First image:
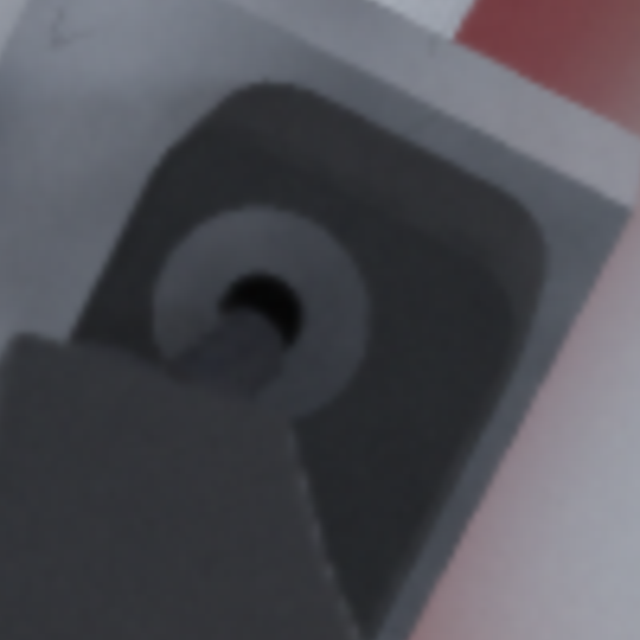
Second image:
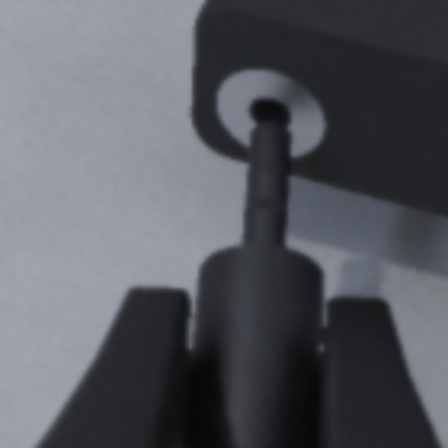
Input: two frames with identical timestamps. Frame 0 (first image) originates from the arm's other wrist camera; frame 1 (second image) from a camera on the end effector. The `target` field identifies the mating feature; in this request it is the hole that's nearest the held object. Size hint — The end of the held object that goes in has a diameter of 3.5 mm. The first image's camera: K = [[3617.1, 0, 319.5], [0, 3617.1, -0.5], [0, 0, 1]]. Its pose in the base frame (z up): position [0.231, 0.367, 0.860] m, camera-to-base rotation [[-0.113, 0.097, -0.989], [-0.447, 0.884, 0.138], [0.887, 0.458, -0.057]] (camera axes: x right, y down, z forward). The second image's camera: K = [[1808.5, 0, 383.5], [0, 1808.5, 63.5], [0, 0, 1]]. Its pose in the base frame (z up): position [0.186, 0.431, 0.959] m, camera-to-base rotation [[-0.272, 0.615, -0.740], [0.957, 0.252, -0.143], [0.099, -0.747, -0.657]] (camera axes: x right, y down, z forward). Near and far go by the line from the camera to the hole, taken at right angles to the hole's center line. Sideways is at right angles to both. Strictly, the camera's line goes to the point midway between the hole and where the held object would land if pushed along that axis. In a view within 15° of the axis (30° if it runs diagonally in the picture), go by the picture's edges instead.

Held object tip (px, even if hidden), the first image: [253, 346]
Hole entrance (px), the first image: [260, 315]
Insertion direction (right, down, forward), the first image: [0.12, -0.11, 0.99]
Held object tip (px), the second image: [271, 130]
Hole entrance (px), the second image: [270, 114]
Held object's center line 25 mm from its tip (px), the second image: [253, 405]
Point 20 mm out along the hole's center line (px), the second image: [188, 283]
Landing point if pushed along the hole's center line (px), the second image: [279, 113]
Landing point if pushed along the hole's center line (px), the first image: [260, 335]
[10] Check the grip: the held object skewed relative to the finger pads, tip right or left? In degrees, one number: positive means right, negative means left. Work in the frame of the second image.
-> 0
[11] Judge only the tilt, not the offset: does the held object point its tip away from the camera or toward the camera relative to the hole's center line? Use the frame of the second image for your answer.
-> Toward
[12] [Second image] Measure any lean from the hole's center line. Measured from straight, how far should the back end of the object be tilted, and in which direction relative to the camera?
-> 7°, toward the camera
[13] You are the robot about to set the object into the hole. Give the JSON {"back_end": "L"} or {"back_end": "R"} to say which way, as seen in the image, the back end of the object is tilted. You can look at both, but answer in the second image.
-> {"back_end": "R"}
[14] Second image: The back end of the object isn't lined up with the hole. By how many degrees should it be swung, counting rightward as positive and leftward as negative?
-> -18°
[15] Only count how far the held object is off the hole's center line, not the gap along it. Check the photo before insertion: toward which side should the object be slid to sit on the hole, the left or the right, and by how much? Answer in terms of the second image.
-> The left, 0.7 mm
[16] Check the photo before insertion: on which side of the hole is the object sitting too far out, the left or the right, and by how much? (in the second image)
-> The right, 0.7 mm
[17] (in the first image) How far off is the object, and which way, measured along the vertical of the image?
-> 0.9 mm toward the bottom
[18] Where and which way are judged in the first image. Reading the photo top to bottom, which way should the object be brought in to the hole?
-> Toward the top
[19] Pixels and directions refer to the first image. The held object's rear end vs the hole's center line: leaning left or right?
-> Left
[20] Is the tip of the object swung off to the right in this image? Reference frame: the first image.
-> Yes.
